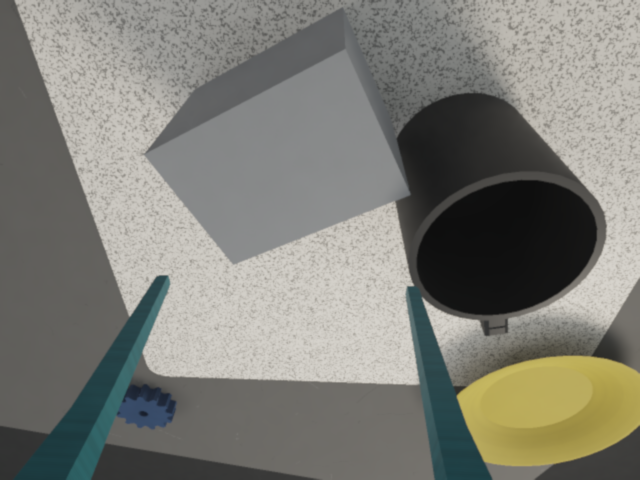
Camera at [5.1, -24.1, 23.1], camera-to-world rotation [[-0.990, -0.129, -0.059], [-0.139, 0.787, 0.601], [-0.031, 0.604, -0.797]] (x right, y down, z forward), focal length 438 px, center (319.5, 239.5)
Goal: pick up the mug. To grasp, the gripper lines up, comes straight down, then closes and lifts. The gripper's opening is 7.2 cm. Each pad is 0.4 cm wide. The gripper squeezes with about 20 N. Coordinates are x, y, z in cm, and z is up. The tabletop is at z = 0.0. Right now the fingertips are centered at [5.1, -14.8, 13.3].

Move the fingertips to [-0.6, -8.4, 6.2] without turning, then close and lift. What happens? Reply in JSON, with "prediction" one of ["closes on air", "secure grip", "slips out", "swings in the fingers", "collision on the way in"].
{"prediction": "closes on air"}

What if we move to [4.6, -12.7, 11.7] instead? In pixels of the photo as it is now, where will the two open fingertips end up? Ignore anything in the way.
[200, 295] and [398, 304]

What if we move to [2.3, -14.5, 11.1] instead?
[268, 254] and [472, 263]

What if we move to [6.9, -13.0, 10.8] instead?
[145, 264] and [338, 273]

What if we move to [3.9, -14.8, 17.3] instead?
[169, 403] and [479, 417]

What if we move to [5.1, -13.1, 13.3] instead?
[173, 318] and [392, 328]

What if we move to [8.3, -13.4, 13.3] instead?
[70, 298] and [295, 309]

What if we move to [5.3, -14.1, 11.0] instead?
[184, 250] and [387, 259]
